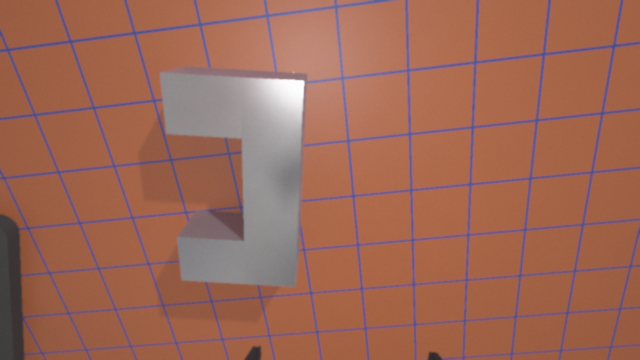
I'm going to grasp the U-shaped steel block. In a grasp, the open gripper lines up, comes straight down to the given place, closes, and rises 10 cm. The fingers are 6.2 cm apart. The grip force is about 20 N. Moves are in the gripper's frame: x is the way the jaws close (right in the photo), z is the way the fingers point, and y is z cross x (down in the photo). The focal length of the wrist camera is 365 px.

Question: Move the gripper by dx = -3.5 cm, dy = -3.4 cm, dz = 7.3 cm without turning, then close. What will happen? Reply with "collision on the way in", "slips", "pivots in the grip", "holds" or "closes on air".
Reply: holds

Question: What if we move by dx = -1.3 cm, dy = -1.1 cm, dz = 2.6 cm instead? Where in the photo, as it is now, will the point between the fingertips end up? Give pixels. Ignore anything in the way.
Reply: (311, 283)

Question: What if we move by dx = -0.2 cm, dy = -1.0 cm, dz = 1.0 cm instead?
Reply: (338, 312)

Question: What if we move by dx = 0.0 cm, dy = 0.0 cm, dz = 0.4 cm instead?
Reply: (344, 344)

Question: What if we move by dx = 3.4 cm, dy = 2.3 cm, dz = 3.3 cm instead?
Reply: (409, 333)
